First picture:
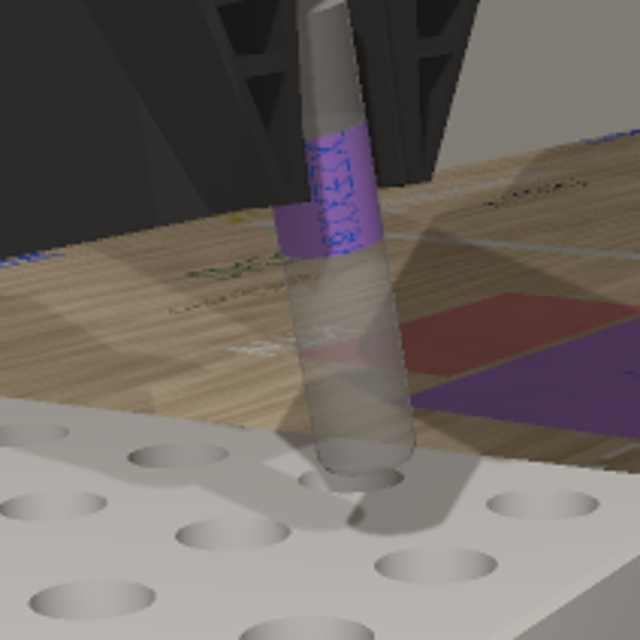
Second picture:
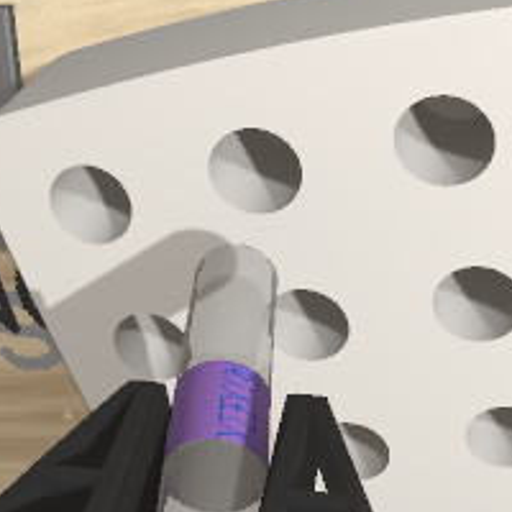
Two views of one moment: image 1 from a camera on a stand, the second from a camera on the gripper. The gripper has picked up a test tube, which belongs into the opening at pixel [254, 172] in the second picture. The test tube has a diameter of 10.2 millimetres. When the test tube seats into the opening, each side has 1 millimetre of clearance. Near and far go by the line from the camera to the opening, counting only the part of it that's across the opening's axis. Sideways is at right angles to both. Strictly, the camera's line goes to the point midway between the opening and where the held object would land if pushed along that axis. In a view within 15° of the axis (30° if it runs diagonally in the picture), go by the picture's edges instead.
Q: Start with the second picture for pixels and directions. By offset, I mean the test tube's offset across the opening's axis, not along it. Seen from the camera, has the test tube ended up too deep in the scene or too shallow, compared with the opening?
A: Too deep

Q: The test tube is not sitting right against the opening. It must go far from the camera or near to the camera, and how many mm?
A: Near to the camera, by 9 mm.

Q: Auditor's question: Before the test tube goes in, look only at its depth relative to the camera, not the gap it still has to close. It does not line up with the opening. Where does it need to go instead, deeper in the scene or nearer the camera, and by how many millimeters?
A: Nearer the camera, 9 mm

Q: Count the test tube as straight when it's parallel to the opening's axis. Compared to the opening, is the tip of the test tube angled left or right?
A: Left.
